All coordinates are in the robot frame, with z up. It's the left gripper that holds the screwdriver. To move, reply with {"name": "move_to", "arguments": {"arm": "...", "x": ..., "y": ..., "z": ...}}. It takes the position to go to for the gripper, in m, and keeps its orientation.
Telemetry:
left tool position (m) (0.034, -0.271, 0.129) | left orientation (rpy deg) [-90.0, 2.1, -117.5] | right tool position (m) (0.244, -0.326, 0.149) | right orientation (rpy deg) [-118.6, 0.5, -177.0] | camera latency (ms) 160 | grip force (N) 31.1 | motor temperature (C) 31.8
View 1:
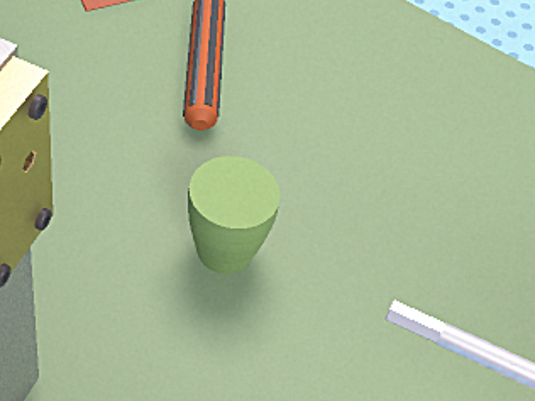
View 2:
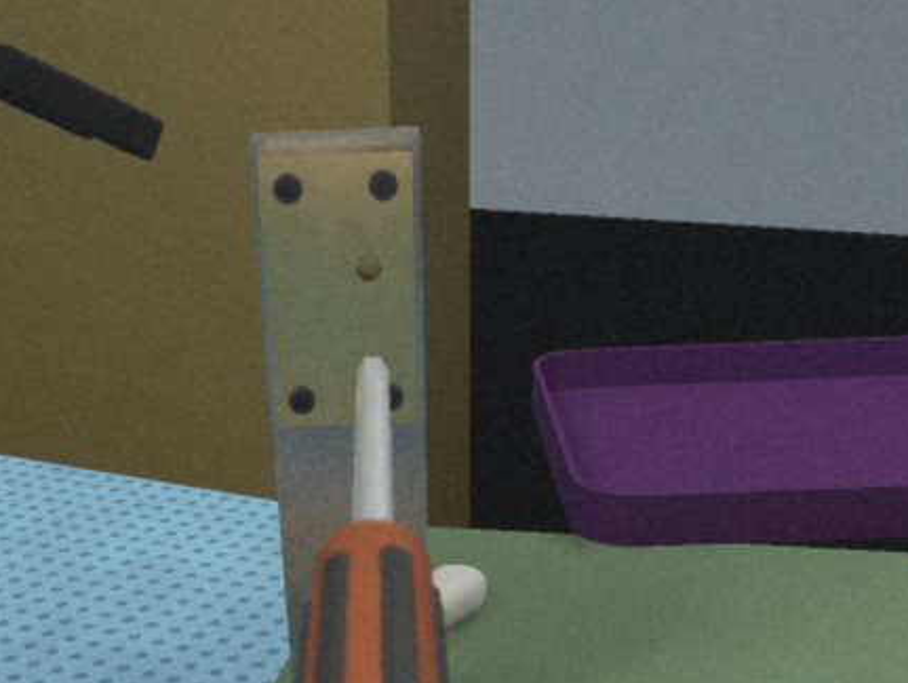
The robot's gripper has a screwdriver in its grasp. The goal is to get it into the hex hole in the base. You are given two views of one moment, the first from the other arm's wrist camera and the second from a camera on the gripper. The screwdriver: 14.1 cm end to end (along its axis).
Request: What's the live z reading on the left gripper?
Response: 0.129 m
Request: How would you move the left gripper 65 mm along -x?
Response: {"name": "move_to", "arguments": {"arm": "left", "x": -0.031, "y": -0.271, "z": 0.129}}
